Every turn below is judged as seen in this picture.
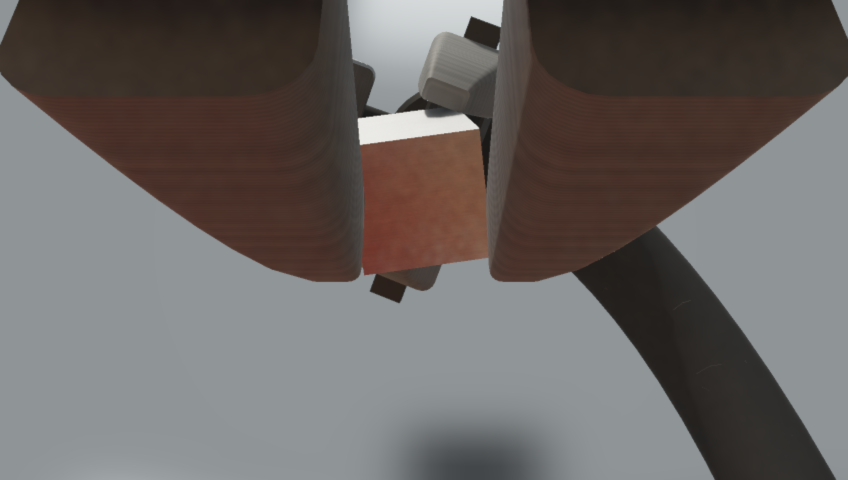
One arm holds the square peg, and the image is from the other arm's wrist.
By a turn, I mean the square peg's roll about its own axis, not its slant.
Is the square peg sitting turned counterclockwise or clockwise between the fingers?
Counterclockwise
